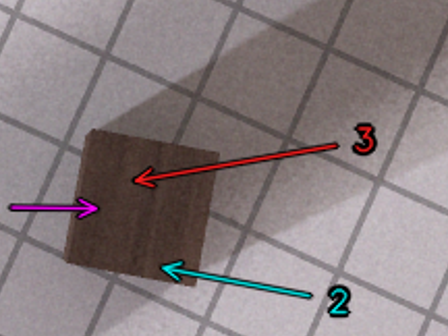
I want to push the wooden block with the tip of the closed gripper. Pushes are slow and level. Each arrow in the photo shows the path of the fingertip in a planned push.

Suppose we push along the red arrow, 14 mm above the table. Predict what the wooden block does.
It slides, and turns counterclockwise by about 40° (seen from above).
